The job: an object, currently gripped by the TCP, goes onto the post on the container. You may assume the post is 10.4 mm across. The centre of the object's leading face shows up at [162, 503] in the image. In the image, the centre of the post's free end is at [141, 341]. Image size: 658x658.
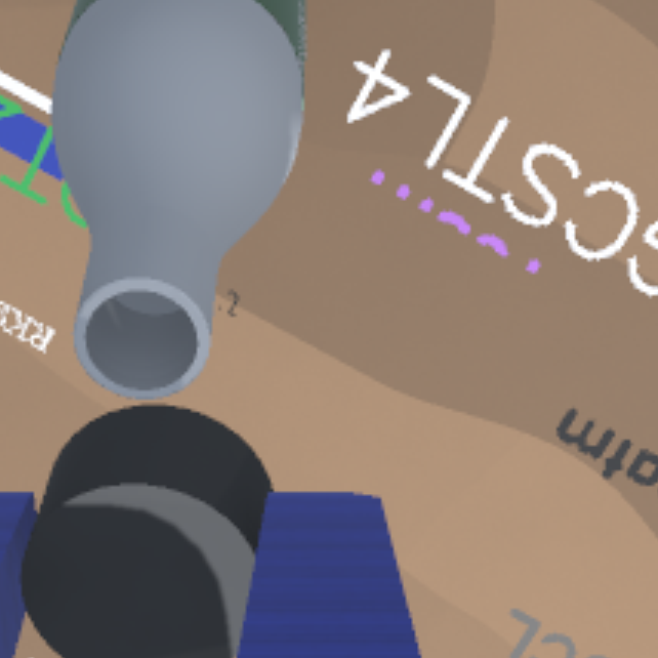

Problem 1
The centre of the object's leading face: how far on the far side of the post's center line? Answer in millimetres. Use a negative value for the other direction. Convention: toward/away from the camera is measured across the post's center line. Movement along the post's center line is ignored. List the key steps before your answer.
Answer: Leading end at [162, 503], post at [141, 341]
Gap along the axis ≈ 17.4 mm
Pushed straight on, it lands at [176, 385]
Its miss has a component of 38.9 px to the far side
Scale that way ≈ 11.55 px/mm
Offset = 38.9 / 11.55 = 3.4 mm
So: 3.4

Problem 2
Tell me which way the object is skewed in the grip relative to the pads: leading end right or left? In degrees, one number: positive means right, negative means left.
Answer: 0

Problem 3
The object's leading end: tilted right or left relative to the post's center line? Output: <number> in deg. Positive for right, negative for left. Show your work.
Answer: Leading end at [162, 503]
10 mm back along its center line: [144, 579]
If it were straight, that would be at [152, 581]
The difference has a component of 8.1 px left
At about 15.28 px/mm, that's 8.1 / 15.28 = 0.5 mm
Its rear end leans asin(0.5 / 10) = 3° that way, so its leading end points right
So: 3

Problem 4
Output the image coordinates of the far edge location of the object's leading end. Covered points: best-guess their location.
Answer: [148, 596]

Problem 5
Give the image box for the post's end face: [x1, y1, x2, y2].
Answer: [72, 279, 209, 400]

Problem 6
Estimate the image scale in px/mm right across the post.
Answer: 13.3

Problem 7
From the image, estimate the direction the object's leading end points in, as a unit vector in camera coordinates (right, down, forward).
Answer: [0.00, -0.52, 0.85]

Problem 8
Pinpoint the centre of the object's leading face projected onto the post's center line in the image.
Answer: [123, 455]
